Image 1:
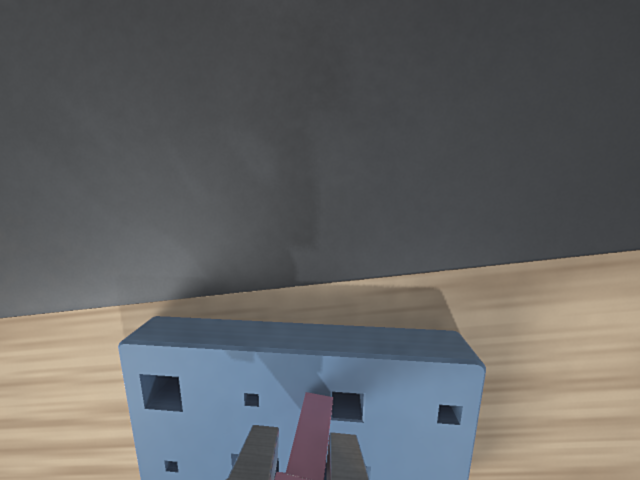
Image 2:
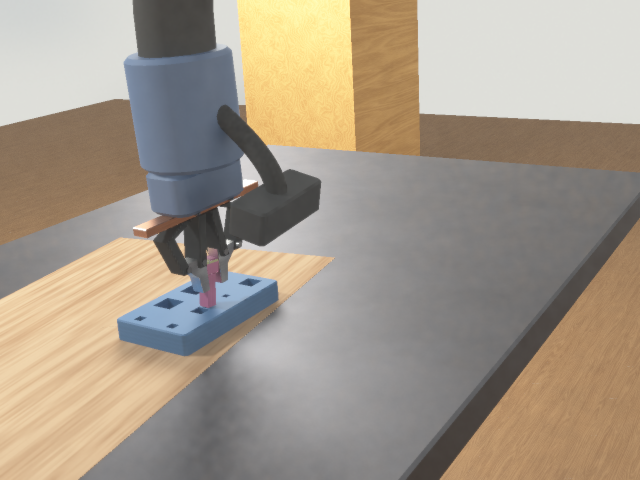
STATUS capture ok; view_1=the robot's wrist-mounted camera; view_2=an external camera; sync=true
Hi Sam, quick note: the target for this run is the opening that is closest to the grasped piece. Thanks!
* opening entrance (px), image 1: (347, 407)
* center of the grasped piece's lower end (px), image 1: (318, 406)
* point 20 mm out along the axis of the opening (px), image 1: (350, 478)
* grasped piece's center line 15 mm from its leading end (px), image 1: (309, 454)
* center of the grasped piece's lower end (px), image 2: (208, 305)
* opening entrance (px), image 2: (200, 310)
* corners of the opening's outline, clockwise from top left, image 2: (190, 311), (199, 306), (209, 309), (201, 313)
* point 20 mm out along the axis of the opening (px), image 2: (197, 284)
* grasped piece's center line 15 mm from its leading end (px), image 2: (207, 285)
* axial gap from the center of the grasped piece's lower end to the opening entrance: 1 mm
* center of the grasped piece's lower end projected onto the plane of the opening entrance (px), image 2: (208, 305)
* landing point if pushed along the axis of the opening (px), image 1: (318, 404)
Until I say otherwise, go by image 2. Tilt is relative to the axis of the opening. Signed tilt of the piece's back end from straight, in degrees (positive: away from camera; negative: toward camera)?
+3°
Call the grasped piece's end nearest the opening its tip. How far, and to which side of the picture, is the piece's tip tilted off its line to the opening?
4° to the left
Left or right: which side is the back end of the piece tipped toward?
Right
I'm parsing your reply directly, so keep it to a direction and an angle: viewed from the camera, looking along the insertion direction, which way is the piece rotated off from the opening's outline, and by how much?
clockwise 4°
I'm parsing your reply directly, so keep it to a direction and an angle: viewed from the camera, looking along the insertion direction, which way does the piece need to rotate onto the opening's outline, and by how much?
counterclockwise 4°
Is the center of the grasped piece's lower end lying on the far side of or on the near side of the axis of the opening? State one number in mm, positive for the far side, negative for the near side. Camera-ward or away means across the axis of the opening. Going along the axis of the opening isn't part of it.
7
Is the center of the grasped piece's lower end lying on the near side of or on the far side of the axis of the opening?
far side
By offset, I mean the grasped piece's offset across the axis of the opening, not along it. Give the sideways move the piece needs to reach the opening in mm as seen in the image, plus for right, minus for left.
-6 mm
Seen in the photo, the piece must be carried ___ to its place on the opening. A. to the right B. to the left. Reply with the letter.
B
